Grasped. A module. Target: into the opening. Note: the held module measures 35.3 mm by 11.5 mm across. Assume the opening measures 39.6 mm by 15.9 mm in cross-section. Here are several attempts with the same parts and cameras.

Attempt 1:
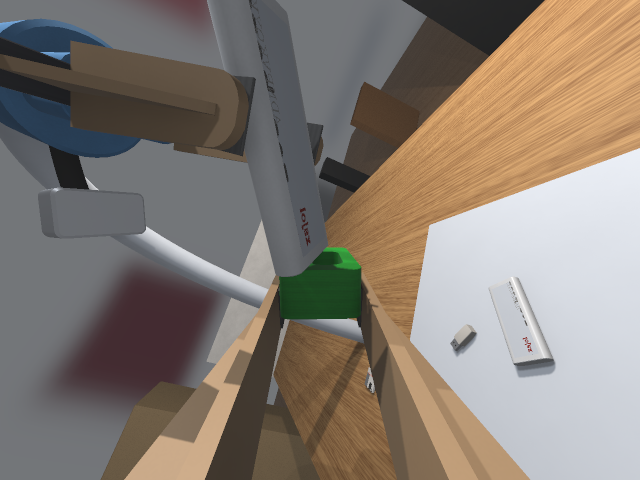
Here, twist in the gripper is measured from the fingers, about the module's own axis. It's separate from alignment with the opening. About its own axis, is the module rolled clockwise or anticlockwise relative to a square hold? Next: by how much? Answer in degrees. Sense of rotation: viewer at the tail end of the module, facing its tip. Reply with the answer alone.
anticlockwise, 5 degrees

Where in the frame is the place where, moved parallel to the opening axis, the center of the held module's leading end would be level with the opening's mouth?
(305, 270)

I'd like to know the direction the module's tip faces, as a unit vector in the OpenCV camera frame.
[0.18, 0.94, 0.28]

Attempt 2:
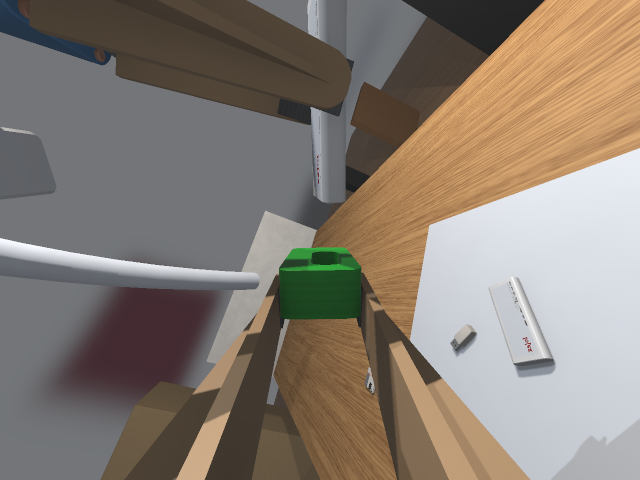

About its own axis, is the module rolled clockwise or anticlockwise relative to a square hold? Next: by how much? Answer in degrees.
0 degrees

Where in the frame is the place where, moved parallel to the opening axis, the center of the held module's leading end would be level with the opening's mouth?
(328, 256)

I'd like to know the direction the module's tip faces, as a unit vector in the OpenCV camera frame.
[0.02, 0.95, 0.30]

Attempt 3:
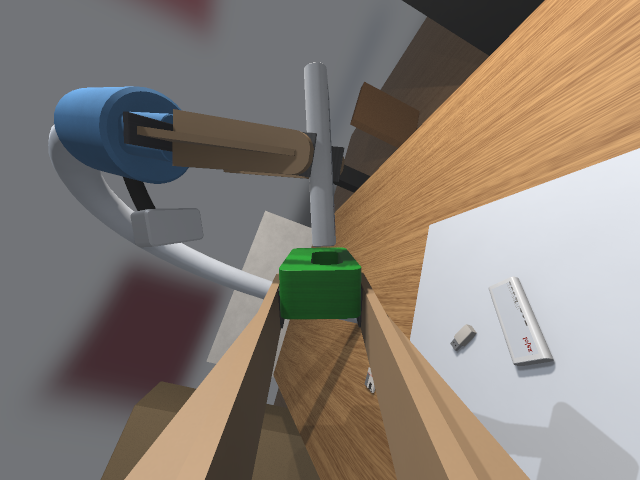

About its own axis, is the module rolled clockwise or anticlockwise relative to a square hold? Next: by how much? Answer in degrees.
anticlockwise, 22 degrees

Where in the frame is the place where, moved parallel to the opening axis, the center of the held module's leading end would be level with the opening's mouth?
(325, 255)

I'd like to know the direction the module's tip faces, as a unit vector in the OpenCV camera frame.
[0.05, 1.00, 0.02]

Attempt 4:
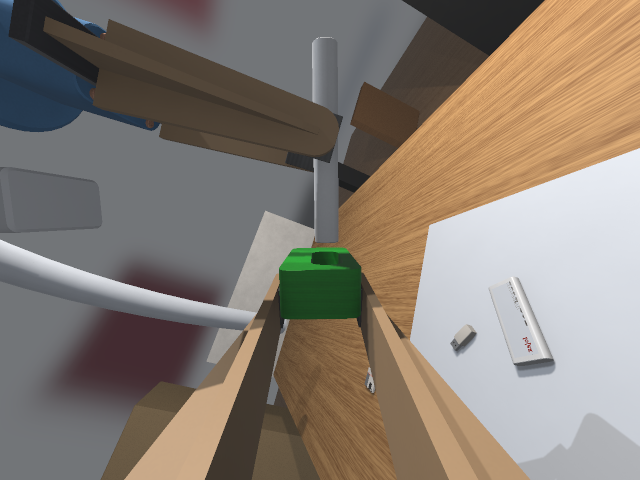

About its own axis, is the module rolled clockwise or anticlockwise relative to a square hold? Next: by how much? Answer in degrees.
0 degrees

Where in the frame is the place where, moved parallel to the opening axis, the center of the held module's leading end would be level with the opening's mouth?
(325, 257)

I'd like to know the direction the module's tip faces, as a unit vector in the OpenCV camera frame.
[0.01, 0.99, 0.11]

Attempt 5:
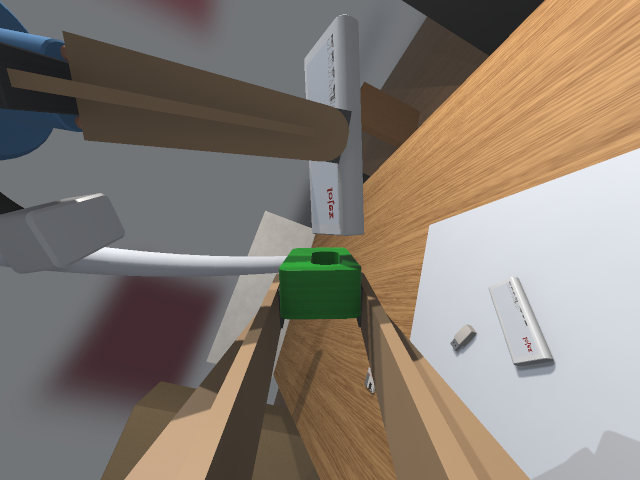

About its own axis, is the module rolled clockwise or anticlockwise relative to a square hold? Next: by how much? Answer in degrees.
anticlockwise, 29 degrees

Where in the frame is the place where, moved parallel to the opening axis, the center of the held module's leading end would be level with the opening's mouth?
(336, 260)

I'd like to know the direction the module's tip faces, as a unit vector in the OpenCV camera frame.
[0.04, 1.00, 0.09]

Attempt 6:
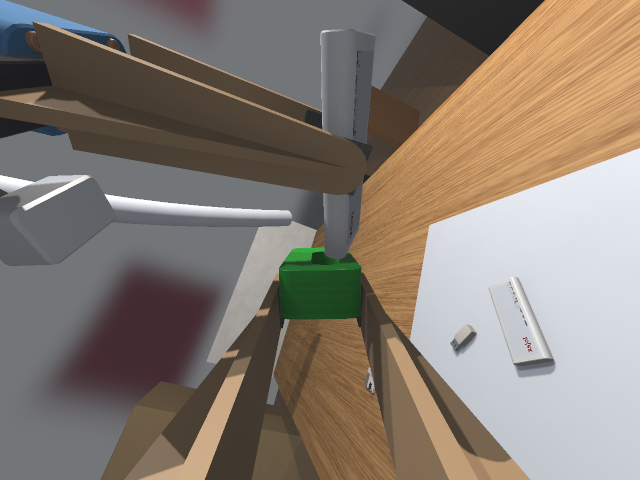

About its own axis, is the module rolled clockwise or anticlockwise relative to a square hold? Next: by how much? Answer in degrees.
clockwise, 23 degrees

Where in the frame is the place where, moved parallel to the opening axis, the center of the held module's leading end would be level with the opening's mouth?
(343, 254)

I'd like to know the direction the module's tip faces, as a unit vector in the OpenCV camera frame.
[0.03, 0.80, 0.60]

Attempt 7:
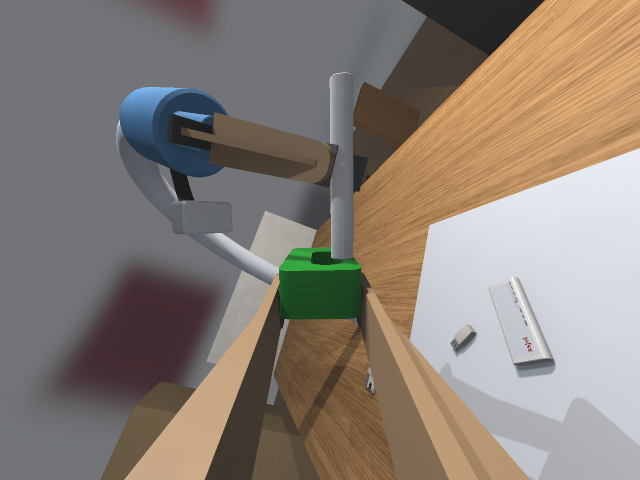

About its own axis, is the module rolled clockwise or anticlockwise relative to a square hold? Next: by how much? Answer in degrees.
anticlockwise, 28 degrees

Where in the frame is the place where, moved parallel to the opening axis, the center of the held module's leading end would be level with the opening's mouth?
(343, 254)

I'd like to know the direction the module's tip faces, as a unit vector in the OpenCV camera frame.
[0.01, 0.99, 0.11]

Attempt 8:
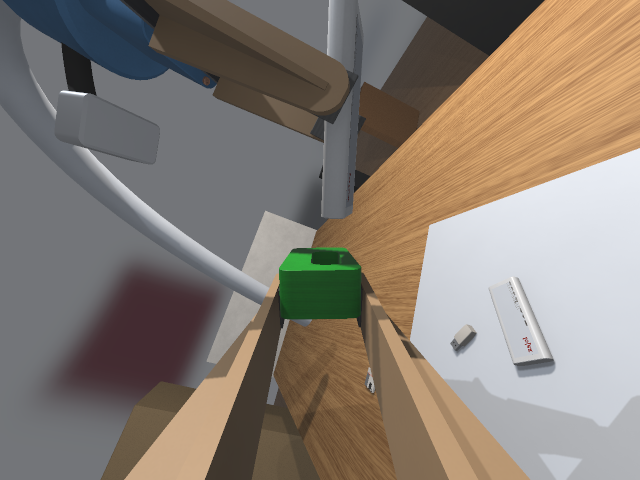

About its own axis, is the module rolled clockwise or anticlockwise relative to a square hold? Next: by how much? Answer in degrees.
0 degrees

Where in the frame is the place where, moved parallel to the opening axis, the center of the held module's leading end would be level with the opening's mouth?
(338, 257)

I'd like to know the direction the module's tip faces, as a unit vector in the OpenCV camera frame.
[-0.04, 0.98, 0.21]
